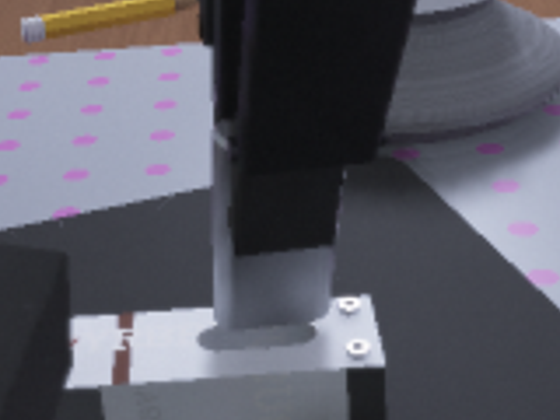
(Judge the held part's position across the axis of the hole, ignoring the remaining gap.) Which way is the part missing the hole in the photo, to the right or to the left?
It's missing it to the right.

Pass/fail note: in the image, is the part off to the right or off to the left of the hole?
Off to the right

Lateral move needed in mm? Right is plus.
-3.8 mm

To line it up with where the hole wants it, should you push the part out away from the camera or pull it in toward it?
Pull in

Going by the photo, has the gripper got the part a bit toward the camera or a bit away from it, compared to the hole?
A bit away from the camera, 3.6 mm.

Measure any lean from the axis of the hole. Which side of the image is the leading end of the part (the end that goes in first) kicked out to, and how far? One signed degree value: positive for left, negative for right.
4°

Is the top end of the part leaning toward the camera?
Yes

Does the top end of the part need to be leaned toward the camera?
No

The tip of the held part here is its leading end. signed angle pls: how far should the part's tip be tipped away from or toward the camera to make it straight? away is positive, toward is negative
-18°

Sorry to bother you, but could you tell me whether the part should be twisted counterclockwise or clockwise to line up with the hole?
Clockwise

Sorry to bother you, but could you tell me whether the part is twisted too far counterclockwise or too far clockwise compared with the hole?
Counterclockwise

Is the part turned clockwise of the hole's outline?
No.
